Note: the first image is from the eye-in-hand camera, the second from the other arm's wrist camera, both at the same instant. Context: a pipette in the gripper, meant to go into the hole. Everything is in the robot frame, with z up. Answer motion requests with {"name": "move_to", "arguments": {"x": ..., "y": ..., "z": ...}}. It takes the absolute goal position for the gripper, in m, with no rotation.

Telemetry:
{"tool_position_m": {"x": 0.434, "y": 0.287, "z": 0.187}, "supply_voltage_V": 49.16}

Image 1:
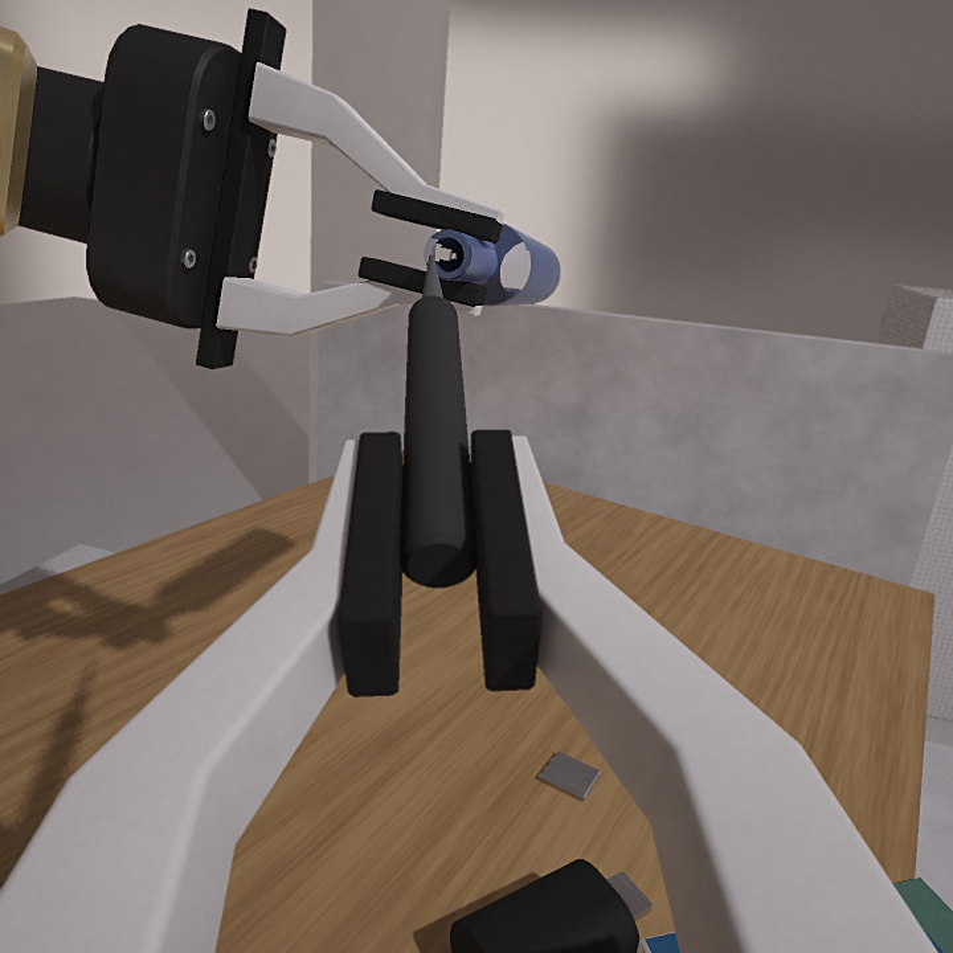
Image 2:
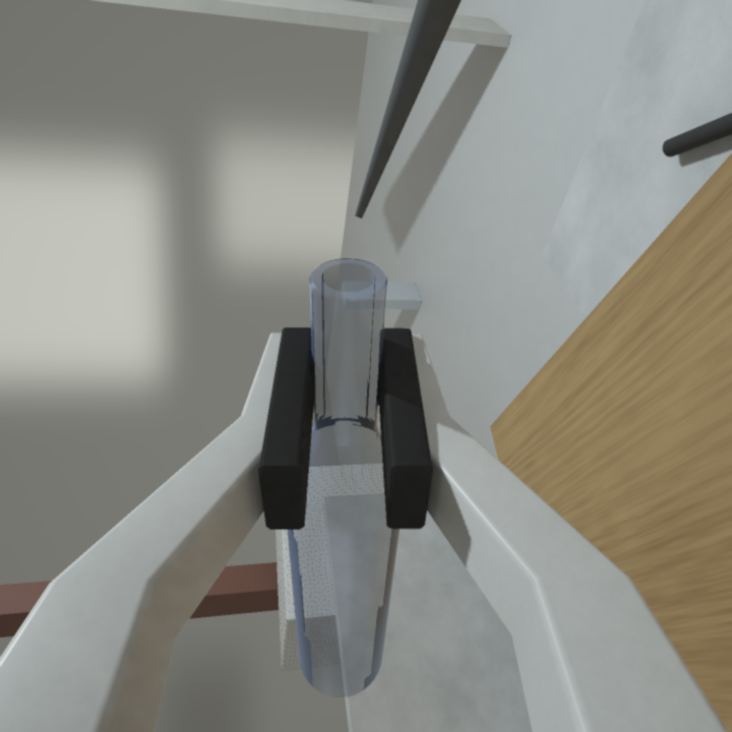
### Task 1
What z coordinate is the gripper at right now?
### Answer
0.187 m
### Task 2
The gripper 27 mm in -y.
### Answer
{"name": "move_to", "arguments": {"x": 0.434, "y": 0.260, "z": 0.187}}
